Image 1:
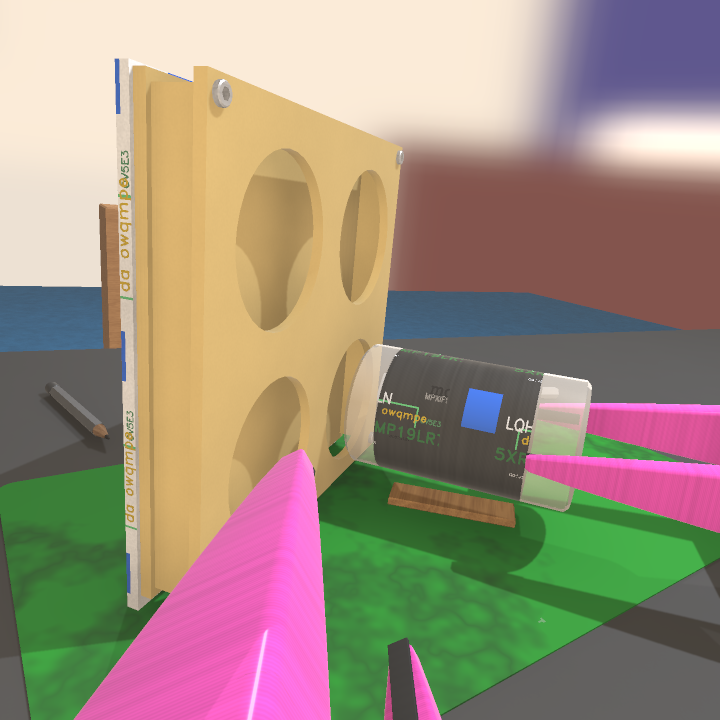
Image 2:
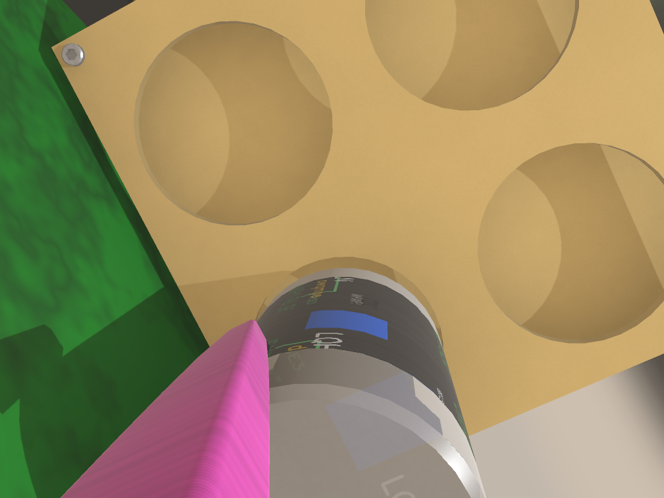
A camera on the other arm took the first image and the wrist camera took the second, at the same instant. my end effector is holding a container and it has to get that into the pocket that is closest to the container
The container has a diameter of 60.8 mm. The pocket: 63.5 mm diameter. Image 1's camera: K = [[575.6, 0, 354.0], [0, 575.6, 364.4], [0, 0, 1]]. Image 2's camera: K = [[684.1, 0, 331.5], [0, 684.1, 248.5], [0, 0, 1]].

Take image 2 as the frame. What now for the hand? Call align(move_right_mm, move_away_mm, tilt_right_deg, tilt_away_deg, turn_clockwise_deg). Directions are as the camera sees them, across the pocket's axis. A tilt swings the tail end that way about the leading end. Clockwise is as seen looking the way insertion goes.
align(-0.4, -0.4, 0, 0, 0)
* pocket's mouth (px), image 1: (351, 399)
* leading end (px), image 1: (365, 401)
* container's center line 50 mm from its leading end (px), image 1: (461, 421)
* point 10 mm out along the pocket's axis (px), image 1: (369, 402)
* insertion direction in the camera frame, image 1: [-0.93, -0.18, 0.33]
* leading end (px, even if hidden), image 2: (346, 360)
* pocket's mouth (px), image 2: (346, 351)
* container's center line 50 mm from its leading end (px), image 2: (335, 425)
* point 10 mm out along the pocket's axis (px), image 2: (344, 361)
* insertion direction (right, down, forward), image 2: [0.07, -0.16, 0.98]
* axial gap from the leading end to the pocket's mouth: 7.5 mm
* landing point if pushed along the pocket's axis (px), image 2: (347, 353)
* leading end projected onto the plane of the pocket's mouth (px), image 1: (352, 398)
